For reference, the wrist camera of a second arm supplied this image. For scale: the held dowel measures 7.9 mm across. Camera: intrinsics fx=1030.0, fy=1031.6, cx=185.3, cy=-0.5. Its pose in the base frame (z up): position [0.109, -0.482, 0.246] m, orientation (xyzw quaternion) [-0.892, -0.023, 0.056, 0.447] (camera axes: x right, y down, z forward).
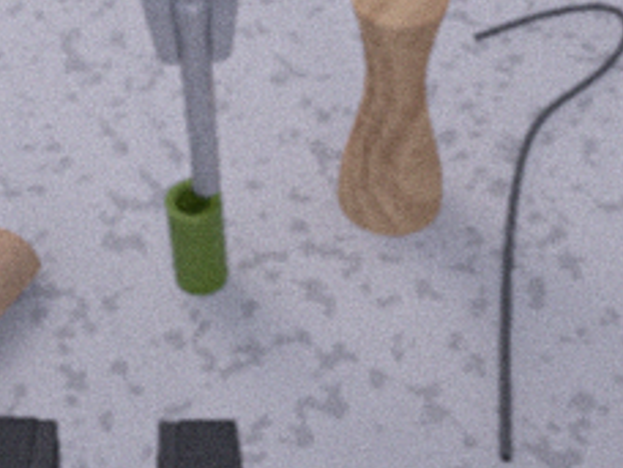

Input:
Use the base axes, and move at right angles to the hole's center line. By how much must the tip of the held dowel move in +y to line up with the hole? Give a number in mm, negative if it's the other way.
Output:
-0.6
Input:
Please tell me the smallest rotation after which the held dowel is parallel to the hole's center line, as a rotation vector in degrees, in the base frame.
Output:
[-9, -2, 0]
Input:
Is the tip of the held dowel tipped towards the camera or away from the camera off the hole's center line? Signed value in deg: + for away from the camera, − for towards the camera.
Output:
9.6
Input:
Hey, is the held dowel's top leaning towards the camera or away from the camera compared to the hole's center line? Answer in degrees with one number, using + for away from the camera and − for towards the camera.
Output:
-9.6
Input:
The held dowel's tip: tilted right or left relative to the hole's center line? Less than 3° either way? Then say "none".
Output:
none
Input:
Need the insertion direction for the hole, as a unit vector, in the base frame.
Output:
[0.00, 0.00, -1.00]
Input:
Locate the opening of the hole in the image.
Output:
[193, 199]
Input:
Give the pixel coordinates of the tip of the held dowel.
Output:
[207, 185]
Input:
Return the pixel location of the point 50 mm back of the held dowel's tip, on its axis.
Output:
[196, 68]
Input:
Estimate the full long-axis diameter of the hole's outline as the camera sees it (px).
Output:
37 px
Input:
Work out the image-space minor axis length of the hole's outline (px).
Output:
28 px
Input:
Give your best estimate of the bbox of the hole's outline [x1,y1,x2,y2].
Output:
[175, 185, 211, 213]
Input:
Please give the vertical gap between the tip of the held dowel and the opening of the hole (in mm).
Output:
4.9 mm
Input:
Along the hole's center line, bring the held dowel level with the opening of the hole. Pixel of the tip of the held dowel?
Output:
[208, 197]
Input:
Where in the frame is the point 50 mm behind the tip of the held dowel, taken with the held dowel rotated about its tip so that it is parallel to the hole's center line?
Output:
[193, 44]
